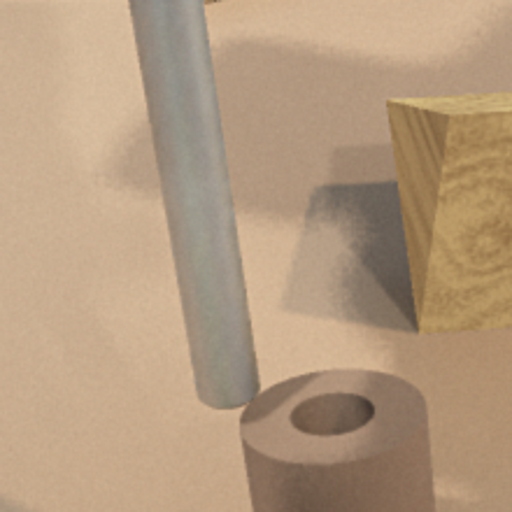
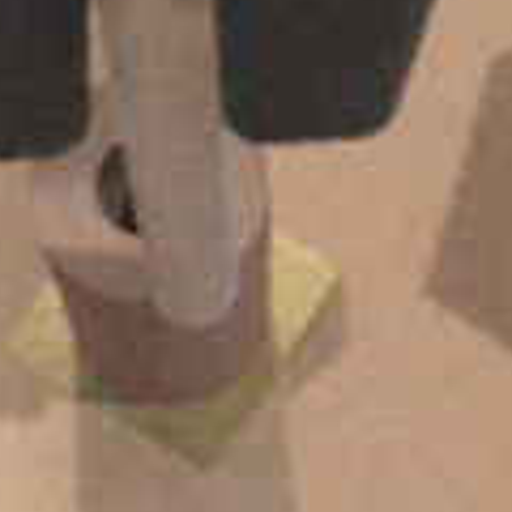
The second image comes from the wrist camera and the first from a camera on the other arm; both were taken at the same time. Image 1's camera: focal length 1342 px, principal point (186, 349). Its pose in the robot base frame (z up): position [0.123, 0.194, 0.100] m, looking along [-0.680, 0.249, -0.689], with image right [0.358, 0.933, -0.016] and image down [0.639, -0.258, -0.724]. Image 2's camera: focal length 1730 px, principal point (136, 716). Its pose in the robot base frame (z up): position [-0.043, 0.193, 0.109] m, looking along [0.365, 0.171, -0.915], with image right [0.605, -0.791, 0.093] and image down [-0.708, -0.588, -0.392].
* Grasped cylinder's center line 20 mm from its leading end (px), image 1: (201, 220)
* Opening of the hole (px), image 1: (332, 413)
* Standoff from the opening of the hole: 2.3 mm

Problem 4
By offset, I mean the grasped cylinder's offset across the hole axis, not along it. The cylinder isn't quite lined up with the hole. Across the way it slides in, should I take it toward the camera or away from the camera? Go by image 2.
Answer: away

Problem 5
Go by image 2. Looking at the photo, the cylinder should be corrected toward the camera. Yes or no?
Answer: No
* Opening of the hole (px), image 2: (148, 184)
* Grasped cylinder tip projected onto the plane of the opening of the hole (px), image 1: (233, 416)
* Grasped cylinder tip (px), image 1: (229, 397)
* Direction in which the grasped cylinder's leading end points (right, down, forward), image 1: [0.15, 0.88, 0.44]
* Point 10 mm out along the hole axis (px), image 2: (138, 126)
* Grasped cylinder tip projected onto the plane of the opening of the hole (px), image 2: (196, 300)
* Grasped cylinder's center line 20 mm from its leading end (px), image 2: (180, 176)
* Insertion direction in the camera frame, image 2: [0.08, 0.13, 0.99]
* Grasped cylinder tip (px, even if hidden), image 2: (195, 289)
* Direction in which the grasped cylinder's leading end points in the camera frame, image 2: [0.08, 0.13, 0.99]
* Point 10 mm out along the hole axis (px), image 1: (321, 327)

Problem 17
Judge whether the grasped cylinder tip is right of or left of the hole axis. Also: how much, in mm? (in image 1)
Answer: 10.2 mm left

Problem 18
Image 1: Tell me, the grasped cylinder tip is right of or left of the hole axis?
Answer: Left
